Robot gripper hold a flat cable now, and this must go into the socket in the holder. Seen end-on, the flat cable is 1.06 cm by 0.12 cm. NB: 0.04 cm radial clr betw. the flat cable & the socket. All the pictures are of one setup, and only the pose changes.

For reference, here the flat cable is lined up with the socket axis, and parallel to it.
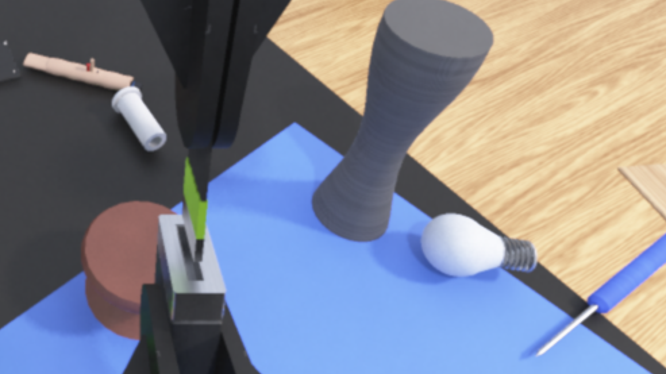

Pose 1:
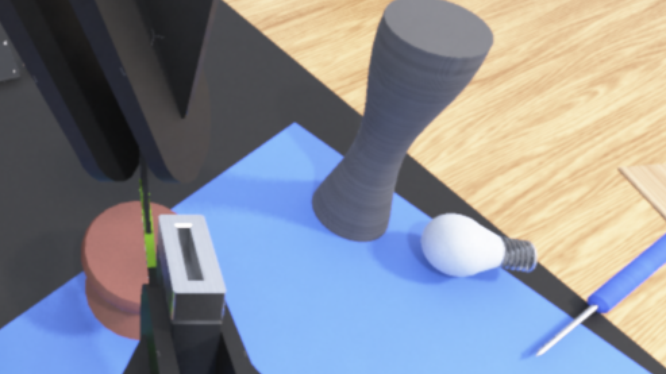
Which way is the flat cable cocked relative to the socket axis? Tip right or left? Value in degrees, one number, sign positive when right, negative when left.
6
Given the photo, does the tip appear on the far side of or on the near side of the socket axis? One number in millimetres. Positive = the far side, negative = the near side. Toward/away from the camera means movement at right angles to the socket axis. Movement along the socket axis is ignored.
-3.4
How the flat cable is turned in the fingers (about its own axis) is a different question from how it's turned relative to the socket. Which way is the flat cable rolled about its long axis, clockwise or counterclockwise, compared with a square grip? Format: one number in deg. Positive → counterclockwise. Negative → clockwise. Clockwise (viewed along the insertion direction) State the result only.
24
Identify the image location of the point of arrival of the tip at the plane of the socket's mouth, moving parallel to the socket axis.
[150, 261]
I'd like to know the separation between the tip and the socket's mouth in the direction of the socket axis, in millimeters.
0.8 mm

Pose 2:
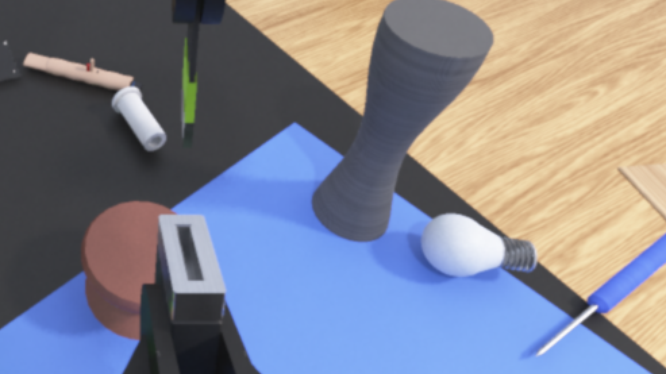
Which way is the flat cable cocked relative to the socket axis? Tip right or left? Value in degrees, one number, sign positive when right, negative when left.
0
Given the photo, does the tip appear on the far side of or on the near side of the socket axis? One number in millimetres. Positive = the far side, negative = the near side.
0.3
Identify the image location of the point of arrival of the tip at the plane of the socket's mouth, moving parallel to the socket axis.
[176, 247]
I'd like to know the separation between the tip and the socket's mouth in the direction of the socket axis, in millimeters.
21.2 mm

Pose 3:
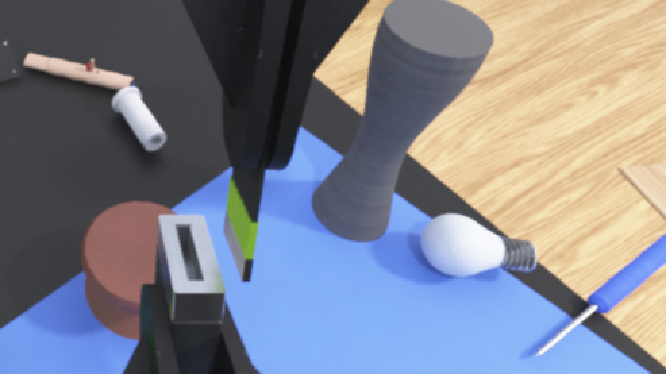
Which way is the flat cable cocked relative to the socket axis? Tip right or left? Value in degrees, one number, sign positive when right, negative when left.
0
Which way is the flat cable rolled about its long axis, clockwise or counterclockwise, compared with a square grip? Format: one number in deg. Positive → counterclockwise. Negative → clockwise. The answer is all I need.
5
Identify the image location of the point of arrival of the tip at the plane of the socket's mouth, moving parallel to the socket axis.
[235, 256]
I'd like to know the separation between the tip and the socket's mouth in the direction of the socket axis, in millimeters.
0.2 mm

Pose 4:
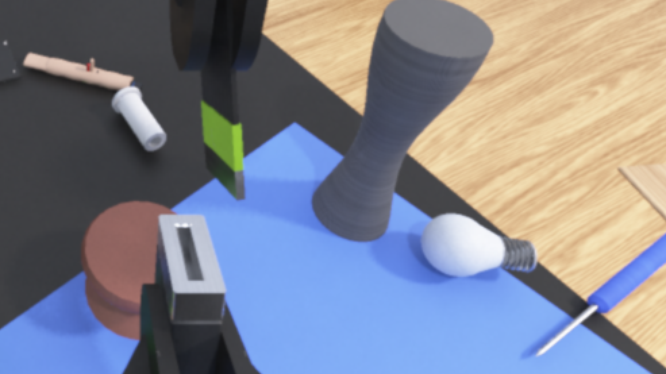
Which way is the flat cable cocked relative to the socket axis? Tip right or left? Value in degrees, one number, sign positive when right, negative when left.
9
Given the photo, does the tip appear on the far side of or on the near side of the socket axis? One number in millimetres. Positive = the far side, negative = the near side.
-2.4
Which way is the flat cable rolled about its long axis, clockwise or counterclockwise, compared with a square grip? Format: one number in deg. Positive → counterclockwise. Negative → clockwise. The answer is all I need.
9
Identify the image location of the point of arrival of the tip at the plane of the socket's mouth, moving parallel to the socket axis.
[215, 266]
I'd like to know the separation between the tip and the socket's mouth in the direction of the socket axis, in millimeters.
14.2 mm

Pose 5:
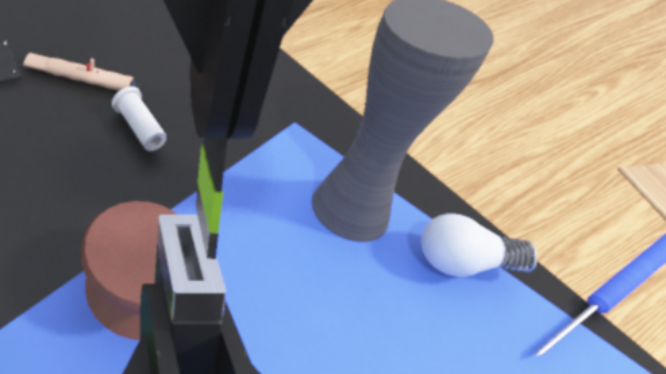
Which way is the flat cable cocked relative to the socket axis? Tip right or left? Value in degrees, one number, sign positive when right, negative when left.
0
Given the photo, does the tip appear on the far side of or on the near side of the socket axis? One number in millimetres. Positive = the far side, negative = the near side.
-5.7
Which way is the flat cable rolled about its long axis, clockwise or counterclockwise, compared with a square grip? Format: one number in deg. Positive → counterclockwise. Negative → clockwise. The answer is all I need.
0
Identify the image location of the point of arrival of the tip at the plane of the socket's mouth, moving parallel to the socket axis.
[200, 280]
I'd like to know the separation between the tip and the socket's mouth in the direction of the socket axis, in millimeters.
8.4 mm

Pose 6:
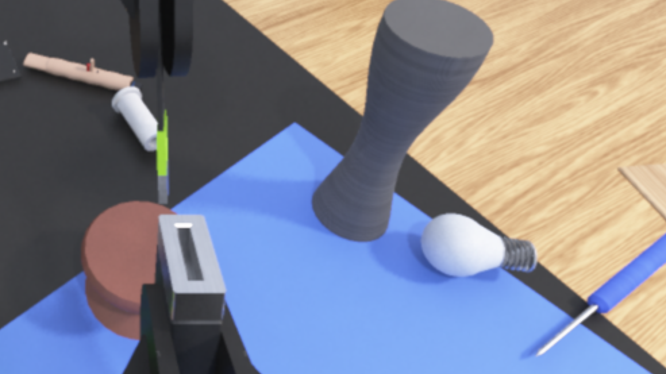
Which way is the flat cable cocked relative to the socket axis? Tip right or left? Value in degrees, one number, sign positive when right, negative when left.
6
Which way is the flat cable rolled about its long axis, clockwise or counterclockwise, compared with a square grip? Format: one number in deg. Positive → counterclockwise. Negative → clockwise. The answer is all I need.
-9
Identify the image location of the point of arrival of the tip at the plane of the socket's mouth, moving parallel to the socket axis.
[159, 247]
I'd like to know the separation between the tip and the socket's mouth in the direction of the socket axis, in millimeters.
10.5 mm

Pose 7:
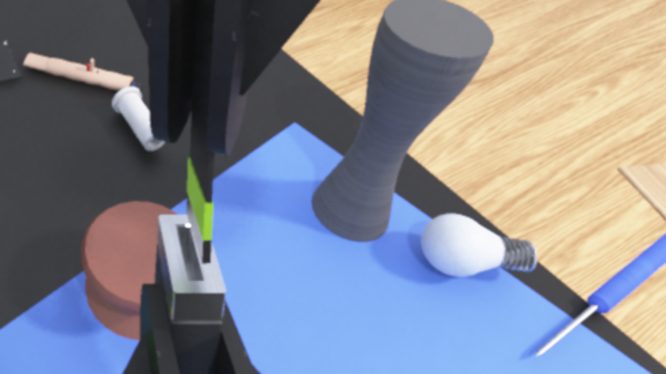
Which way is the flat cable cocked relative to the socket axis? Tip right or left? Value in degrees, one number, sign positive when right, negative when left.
2
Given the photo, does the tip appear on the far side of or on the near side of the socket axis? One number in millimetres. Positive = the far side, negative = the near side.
-1.2
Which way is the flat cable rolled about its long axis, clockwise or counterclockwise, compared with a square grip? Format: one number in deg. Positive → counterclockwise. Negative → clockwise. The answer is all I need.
26
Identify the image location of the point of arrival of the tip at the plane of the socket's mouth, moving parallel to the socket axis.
[195, 257]
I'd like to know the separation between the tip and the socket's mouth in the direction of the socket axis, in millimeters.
3.6 mm
